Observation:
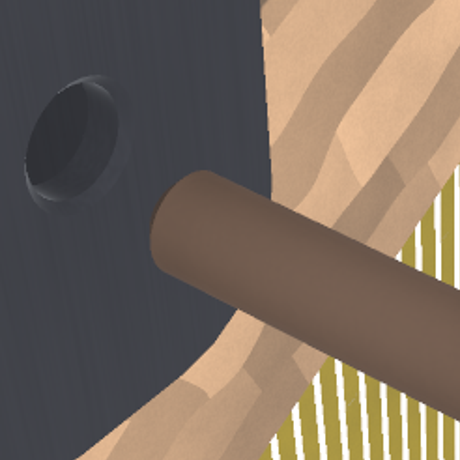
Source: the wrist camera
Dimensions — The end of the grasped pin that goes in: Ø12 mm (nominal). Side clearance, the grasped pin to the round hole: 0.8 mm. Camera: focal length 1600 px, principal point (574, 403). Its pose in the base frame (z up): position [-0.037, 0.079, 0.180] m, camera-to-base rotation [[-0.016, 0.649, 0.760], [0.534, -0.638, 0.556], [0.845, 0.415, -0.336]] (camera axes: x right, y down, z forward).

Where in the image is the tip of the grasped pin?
(175, 215)
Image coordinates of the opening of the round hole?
(82, 146)
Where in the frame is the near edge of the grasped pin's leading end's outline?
(155, 205)
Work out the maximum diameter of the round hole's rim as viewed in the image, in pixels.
125 px
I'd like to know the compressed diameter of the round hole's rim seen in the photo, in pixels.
83 px
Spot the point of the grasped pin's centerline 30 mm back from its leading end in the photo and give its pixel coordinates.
(398, 325)
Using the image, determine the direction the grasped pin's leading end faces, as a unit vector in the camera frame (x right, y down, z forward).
[-0.85, -0.41, 0.34]
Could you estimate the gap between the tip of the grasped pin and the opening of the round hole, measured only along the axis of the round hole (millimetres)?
10 mm
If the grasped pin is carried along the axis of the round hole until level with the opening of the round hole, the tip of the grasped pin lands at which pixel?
(103, 179)
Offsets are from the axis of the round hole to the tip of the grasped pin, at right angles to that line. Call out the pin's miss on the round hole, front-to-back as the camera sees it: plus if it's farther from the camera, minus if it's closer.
+6 mm
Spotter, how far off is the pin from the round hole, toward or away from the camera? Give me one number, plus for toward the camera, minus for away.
-6 mm
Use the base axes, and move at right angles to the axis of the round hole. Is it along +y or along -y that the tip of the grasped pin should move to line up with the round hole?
-y
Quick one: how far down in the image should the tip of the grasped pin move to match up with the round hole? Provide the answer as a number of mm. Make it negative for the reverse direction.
-2
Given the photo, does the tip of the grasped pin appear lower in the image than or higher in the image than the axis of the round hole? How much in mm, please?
lower, 2 mm
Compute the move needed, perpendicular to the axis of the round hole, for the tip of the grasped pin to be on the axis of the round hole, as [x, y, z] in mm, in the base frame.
[-5.9, -1.5, 0.0]
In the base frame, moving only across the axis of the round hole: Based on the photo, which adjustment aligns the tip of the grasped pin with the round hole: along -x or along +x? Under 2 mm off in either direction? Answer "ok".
-x
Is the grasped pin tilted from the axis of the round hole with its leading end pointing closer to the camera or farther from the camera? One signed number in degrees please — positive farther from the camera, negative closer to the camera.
0
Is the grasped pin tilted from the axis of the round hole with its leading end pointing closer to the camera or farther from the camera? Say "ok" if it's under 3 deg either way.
ok
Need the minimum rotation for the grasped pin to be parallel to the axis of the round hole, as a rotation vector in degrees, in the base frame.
[0, 0, 0]
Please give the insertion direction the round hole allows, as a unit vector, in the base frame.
[0.00, 0.00, -1.00]
